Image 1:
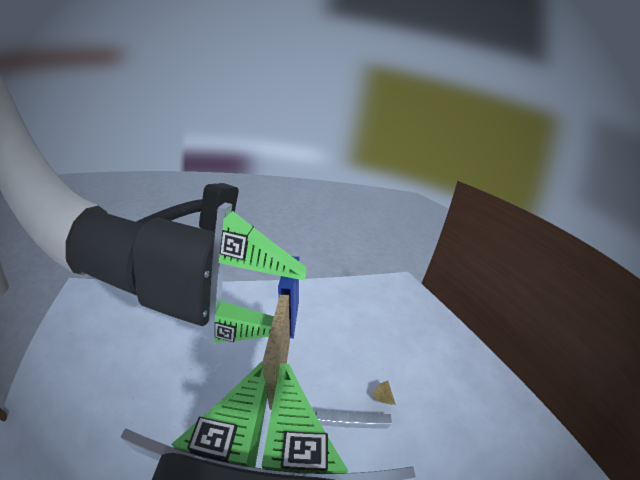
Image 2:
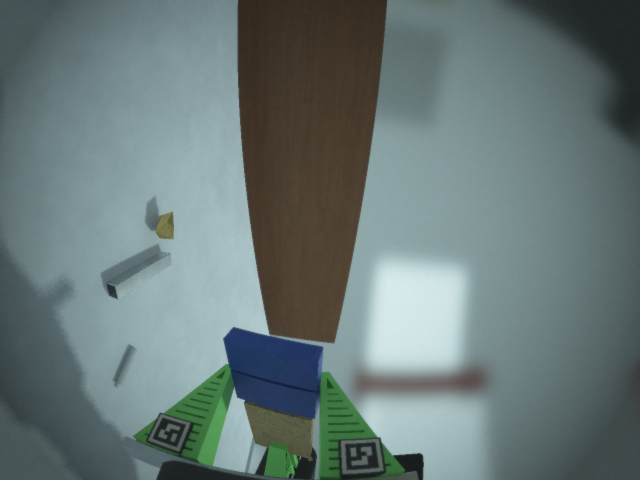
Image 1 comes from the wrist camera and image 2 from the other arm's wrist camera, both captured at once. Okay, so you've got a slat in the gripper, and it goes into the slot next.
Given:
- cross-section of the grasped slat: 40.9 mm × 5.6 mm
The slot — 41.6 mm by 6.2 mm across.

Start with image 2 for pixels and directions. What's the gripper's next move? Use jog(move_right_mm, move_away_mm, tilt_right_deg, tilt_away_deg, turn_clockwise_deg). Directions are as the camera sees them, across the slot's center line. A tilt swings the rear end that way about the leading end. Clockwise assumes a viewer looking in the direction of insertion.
jog(0.0, 0.0, 0, 0, 0)
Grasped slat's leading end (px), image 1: [285, 320]
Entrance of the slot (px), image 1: [286, 314]
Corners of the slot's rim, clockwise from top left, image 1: [280, 288], [290, 289], [291, 336], [282, 336]
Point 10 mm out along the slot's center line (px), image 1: [284, 323]
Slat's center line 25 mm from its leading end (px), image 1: [279, 346]
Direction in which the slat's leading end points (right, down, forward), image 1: [0.02, -0.35, 0.94]
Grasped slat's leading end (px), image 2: [277, 408]
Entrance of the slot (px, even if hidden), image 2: [277, 402]
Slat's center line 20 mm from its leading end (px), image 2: [279, 425]
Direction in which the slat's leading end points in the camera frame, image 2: [0.04, -0.96, -0.29]
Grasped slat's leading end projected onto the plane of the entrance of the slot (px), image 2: [277, 402]
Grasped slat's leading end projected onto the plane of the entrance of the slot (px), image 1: [286, 314]

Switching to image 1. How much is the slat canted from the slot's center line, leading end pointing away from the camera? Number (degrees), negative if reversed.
0.0
